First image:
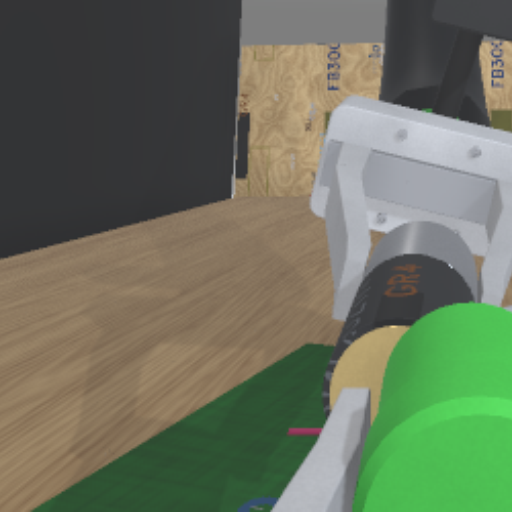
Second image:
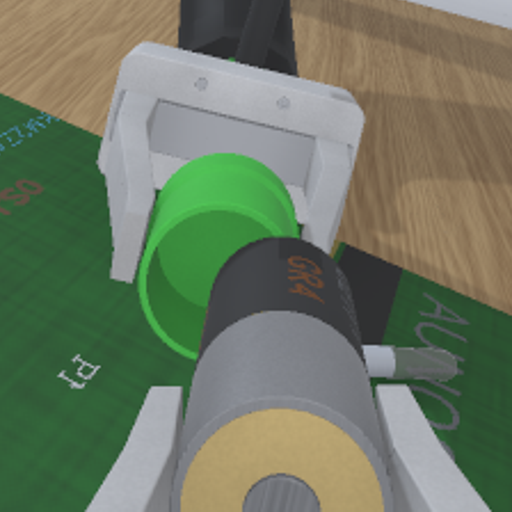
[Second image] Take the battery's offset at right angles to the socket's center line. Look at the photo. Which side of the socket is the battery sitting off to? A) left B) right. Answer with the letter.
B

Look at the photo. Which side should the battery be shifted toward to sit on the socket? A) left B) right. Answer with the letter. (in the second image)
A

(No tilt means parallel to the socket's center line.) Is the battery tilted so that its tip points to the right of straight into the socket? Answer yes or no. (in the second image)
yes

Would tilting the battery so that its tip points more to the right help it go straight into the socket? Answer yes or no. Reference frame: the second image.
no

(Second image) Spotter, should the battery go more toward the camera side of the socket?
Yes
